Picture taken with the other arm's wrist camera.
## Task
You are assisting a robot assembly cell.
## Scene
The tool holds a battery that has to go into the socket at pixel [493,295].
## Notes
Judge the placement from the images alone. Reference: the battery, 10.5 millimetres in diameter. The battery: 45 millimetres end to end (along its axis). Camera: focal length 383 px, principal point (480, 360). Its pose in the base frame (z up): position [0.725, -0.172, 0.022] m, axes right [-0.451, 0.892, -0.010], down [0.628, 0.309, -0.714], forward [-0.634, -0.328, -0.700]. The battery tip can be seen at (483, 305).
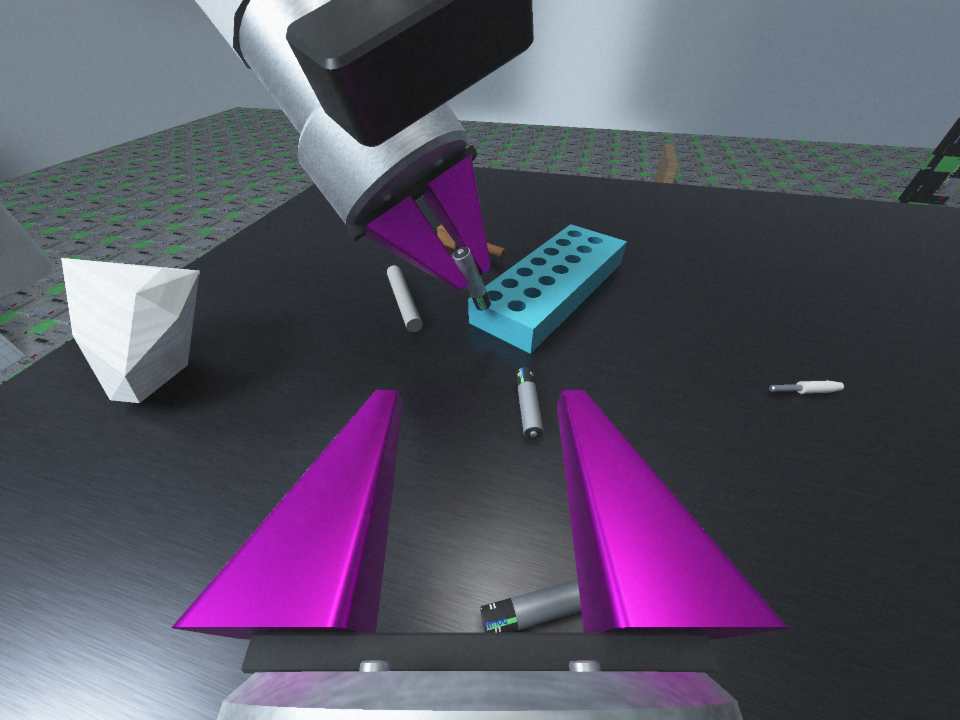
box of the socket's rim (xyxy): [484, 290, 502, 300]
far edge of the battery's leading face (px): (483, 299)
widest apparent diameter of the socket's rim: 18 px
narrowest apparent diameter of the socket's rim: 10 px
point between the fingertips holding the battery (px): (474, 279)
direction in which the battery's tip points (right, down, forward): [0.30, 0.57, 0.77]
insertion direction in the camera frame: [0.01, 0.71, 0.70]
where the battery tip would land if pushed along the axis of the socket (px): (483, 309)
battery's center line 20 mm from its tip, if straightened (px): (483, 278)

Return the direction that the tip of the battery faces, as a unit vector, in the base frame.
[-0.27, 0.19, -0.95]

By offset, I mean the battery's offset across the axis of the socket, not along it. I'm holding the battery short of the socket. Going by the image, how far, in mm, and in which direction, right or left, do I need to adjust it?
7 mm, right

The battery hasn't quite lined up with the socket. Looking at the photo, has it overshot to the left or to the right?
It has overshot to the left.

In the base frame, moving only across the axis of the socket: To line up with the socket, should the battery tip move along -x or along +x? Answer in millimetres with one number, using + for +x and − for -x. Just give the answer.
-18

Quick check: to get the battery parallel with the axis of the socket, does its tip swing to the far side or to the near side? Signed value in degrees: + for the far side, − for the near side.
-10

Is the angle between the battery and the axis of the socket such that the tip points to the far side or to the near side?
far side

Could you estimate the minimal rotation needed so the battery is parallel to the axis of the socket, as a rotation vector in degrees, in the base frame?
[-11, -16, 0]

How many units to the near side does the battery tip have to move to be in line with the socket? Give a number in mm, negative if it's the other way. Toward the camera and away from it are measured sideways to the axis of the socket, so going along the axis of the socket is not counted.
-16

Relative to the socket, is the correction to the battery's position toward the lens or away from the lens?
Away from the lens

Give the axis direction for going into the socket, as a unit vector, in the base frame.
[0.00, 0.00, -1.00]
